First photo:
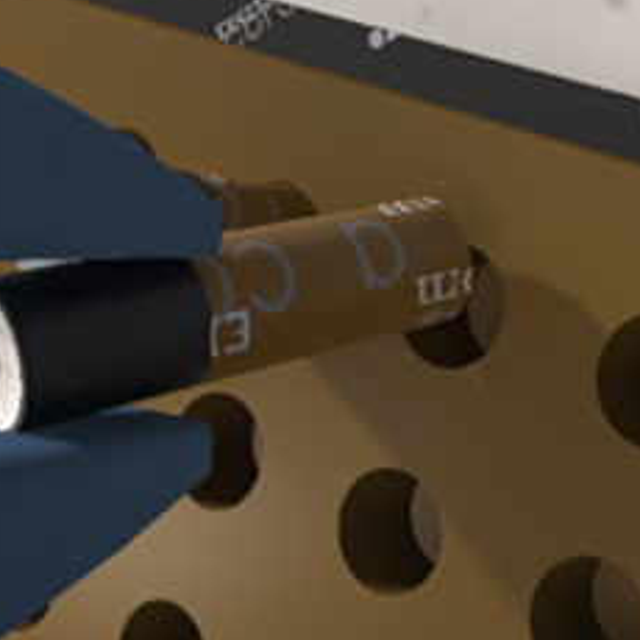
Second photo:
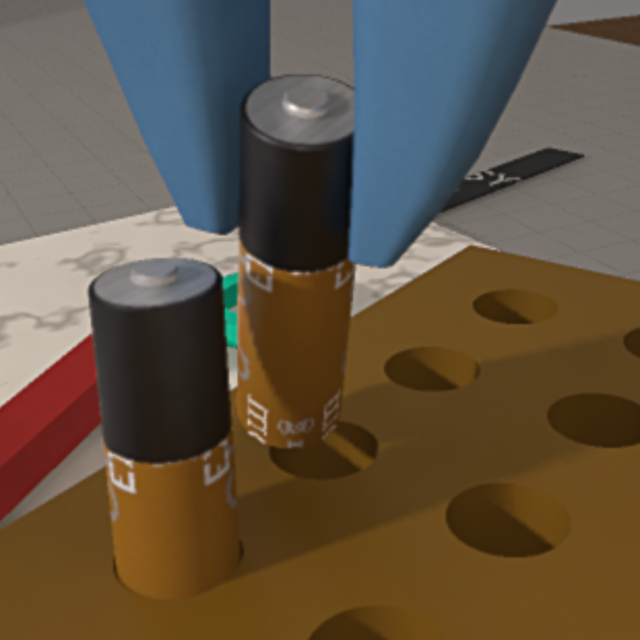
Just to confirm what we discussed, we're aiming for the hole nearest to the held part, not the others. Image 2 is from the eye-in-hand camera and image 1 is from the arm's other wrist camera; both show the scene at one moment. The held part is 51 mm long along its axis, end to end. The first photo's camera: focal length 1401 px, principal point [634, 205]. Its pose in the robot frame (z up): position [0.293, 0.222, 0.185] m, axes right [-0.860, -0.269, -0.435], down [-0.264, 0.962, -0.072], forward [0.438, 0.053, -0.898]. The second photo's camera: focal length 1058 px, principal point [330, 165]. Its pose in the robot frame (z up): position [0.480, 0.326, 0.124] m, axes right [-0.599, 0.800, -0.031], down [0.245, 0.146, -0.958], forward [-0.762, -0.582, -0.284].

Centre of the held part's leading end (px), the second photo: [289, 407]
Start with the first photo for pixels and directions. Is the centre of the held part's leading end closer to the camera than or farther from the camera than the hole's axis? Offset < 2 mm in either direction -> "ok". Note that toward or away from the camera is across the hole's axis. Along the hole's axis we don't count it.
ok
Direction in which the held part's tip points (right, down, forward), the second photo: [-0.06, 0.79, 0.61]
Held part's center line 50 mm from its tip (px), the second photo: [306, 107]
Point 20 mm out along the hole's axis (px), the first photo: [344, 303]
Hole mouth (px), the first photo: [450, 305]
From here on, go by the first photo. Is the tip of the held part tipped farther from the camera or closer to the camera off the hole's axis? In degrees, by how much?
Closer, 18°
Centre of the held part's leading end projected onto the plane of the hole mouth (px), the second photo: [290, 439]
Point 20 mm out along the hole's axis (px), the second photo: [318, 313]
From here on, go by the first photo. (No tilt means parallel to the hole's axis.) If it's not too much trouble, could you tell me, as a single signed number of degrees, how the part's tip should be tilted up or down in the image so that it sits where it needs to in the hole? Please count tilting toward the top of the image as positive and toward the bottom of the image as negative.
-13°
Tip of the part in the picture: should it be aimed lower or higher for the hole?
lower
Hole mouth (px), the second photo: [323, 448]
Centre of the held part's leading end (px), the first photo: [433, 258]
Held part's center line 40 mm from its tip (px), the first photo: [96, 334]
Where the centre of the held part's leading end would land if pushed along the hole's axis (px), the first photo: [457, 260]
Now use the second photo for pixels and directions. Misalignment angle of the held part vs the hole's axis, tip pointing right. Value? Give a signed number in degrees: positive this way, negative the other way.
-4
